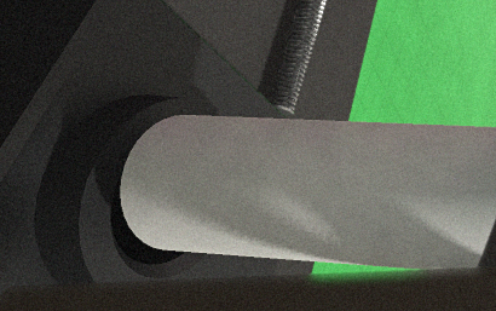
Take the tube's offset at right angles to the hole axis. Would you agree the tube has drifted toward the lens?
Yes
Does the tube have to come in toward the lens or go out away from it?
out
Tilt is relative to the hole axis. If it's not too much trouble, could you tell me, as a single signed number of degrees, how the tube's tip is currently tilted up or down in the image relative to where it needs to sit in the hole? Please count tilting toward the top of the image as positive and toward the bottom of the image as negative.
-2°
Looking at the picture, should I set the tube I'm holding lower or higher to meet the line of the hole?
lower
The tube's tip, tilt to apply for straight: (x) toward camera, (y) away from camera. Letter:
x
